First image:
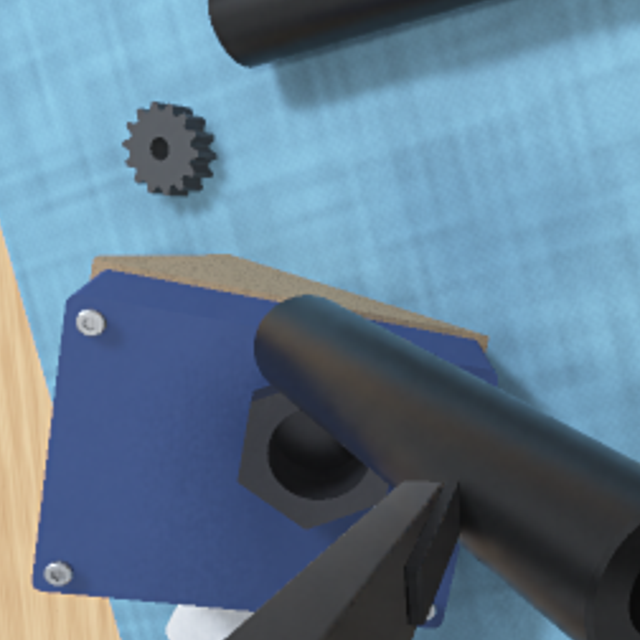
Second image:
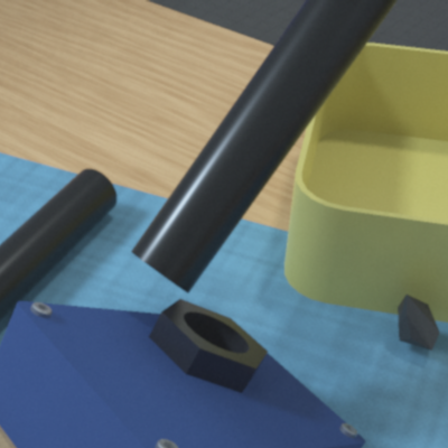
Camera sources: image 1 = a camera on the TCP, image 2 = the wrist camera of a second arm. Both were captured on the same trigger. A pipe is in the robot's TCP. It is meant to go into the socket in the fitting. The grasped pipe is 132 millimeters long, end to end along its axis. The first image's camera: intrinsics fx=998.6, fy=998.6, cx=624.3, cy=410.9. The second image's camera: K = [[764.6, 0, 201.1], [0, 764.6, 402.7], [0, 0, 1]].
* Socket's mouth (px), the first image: [320, 453]
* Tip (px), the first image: [307, 346]
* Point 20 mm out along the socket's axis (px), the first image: [319, 485]
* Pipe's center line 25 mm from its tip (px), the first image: [346, 373]
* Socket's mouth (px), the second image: [216, 332]
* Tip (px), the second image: [159, 272]
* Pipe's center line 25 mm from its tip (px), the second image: [206, 207]
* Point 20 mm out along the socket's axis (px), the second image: [247, 276]
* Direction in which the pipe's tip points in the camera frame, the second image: [-0.59, 0.80, 0.12]
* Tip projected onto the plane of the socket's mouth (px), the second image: [153, 285]
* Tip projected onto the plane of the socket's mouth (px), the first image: [307, 341]
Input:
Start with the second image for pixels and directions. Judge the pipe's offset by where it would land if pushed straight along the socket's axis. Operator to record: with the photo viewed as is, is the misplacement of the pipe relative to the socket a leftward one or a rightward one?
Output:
Leftward
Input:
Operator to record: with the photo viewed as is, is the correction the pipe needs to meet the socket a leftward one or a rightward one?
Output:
Rightward
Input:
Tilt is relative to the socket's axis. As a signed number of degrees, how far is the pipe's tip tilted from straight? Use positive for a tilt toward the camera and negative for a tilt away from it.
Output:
+17°
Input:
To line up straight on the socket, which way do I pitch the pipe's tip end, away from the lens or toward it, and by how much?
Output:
Away from the lens, 17°
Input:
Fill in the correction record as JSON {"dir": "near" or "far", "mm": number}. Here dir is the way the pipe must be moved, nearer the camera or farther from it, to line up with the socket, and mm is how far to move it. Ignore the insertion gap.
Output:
{"dir": "near", "mm": 10}
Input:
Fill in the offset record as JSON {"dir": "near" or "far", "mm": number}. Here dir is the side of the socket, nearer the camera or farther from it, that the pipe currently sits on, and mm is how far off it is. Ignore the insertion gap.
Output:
{"dir": "far", "mm": 10}
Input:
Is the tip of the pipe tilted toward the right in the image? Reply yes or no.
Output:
no
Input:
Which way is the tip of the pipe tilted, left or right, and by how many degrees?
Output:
Left, 8 degrees
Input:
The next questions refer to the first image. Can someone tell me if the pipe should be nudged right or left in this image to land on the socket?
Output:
It should be nudged right.
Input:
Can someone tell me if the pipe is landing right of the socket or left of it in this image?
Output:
It's landing left of it.
